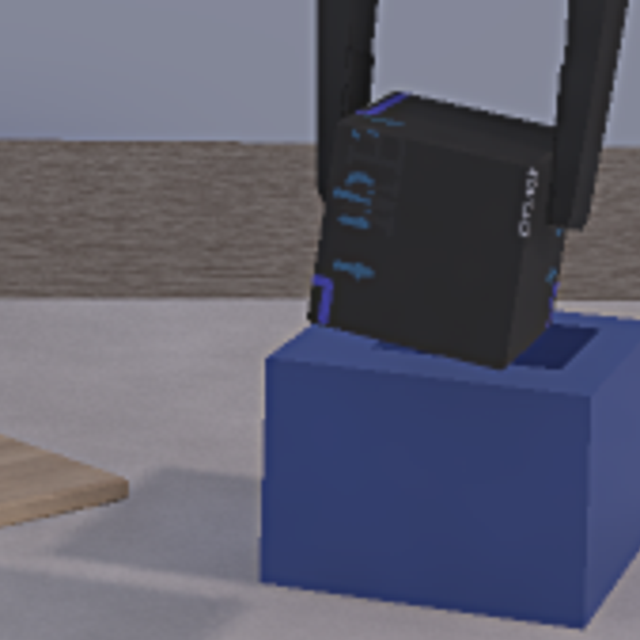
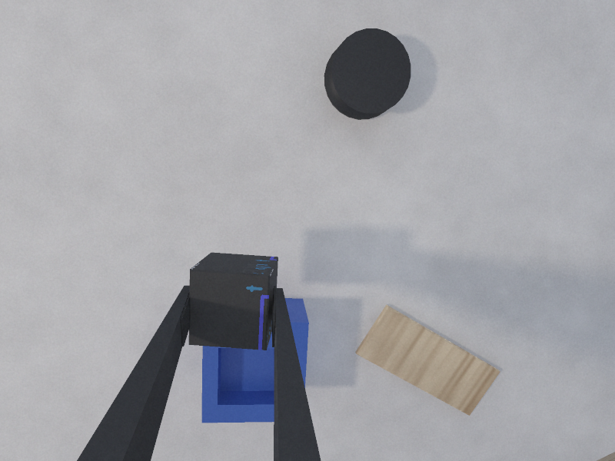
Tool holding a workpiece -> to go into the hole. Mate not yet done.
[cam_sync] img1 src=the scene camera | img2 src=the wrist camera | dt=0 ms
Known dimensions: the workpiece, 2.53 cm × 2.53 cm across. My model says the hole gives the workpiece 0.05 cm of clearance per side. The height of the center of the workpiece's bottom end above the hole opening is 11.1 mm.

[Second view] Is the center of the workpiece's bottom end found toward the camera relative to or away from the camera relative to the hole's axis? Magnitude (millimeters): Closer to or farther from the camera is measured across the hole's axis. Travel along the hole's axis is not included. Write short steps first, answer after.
The second view: leading end at [243, 286], hole at [249, 376]
The first view: leading end at [430, 325], hole at [487, 338]
Let g be the gap along the axis, d the offset away from the second view's camera, and s the offset to the right in the second view
s ≈ -6.7 mm
In the second view it looks -32.0 mm out along the axis: 0.5 g + 0.86 d + 0.03 s = -32.0
In the first view it looks 1.1 mm out along the axis: 0.97 g + 0.21 d + 0.07 s = 1.1
Solving: g = 11.0 mm, d = -43.4 mm
Answer: Toward, 43.4 mm

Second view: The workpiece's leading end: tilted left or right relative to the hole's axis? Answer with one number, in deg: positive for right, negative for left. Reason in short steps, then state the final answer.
Leading end at [243, 286]
20 mm back along its center line: [232, 304]
If it were straight, that would be at [240, 305]
The difference has a component of 7.8 px left
At about 3.06 px/mm, that's 7.8 / 3.06 = 2.5 mm
Its tail end leans asin(2.5 / 20) = 7° that way, so its leading end points right
Answer: 7

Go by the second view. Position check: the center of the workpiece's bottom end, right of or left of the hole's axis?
Left

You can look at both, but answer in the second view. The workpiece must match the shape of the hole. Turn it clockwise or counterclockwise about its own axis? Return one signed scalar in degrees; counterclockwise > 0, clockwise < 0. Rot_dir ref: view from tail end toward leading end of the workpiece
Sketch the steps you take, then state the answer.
Across its leading end, its midline runs from [212, 284] to [275, 288]
Matched to the hole, that would run from [212, 284] to [275, 288]
So it's rolled about 0°
Answer: 0
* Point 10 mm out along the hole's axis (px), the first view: [489, 265]
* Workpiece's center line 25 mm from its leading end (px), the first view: [461, 129]
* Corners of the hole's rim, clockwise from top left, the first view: [370, 348], [419, 308], [600, 329], [560, 370]
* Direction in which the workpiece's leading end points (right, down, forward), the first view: [-0.15, 0.99, 0.04]
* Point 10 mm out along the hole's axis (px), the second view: [248, 390]
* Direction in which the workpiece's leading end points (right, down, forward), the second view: [0.03, -0.16, 0.99]
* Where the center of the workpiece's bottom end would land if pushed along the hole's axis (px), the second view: [245, 278]
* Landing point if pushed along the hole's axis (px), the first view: [427, 414]
